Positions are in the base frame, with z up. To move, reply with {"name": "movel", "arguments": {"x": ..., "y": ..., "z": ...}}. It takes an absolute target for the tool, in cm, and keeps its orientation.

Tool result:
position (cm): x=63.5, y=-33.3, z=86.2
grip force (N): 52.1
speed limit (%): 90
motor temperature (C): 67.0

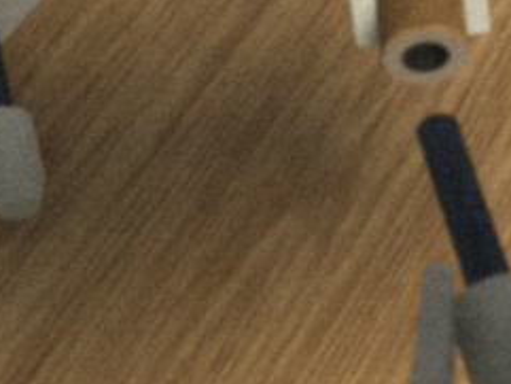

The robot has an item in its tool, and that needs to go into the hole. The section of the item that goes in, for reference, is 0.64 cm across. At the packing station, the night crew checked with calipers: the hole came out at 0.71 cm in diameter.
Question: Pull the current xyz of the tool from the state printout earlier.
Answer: x=63.5, y=-33.3, z=86.2
